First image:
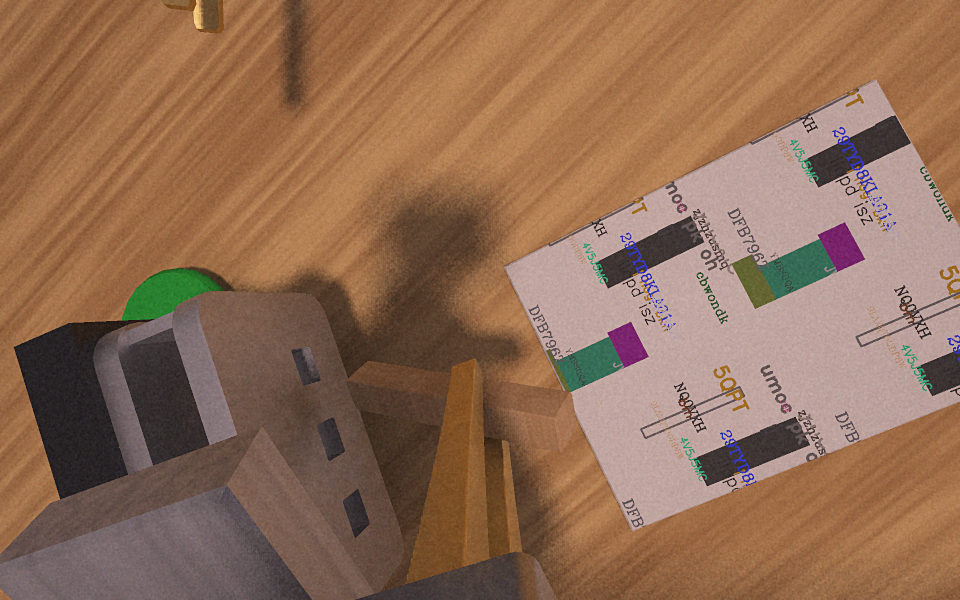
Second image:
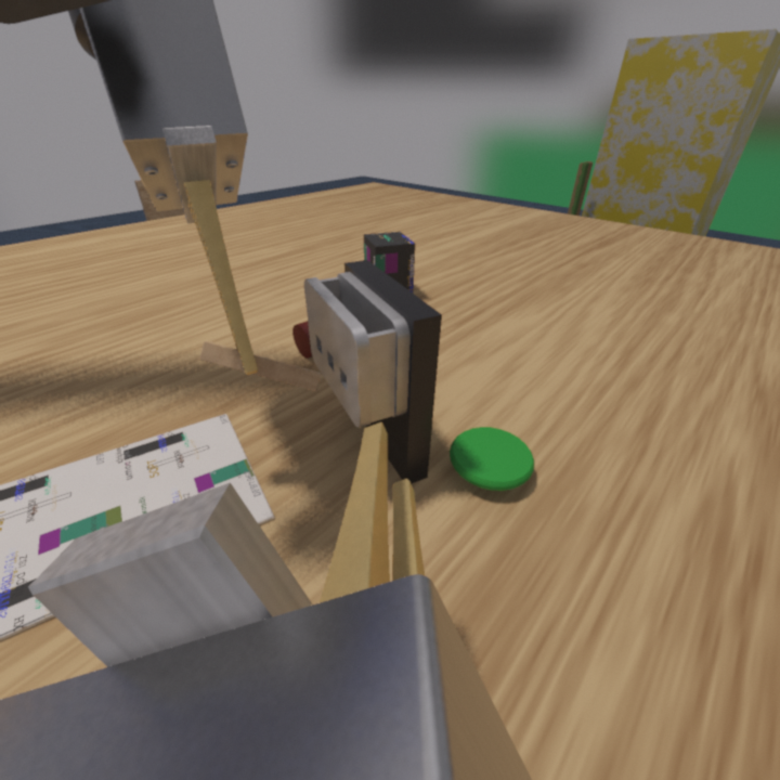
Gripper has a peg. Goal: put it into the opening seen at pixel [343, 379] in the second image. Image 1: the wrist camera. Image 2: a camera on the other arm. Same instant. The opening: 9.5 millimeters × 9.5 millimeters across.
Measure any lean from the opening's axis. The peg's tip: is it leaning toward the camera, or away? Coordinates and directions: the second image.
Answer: toward
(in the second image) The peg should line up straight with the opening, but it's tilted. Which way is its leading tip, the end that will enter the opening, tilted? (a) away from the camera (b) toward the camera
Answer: b
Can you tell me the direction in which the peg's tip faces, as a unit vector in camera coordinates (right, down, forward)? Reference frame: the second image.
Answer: [0.93, 0.27, 0.23]
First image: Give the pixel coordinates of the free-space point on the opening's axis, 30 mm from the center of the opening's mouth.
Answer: [411, 325]
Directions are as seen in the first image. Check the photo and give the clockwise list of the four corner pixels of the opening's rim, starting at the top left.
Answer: [290, 349], [309, 346], [321, 380], [303, 385]
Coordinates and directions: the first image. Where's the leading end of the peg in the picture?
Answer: [361, 384]
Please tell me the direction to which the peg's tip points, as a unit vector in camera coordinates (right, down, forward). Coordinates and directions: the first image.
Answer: [-0.85, -0.06, 0.52]
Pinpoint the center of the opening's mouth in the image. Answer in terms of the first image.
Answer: [306, 365]
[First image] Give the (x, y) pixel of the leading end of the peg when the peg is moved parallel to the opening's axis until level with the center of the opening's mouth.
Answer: [326, 397]
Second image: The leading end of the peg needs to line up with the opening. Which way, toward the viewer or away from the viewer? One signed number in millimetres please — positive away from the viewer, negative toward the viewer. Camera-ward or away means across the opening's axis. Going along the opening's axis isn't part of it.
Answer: -10
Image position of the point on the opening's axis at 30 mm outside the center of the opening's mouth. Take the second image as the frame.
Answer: [284, 394]
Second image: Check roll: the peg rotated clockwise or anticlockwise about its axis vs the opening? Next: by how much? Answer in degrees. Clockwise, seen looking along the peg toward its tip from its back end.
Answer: Anticlockwise, 25.3 degrees
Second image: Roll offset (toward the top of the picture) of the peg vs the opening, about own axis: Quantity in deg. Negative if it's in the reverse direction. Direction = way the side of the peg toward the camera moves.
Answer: 25.3
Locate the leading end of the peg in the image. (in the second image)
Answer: [318, 382]
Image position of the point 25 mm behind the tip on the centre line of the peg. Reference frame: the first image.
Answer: [439, 398]
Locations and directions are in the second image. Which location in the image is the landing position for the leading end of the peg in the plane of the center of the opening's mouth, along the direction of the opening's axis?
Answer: [337, 377]
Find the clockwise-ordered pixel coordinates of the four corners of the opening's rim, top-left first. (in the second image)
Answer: [339, 366], [346, 375], [347, 391], [340, 382]
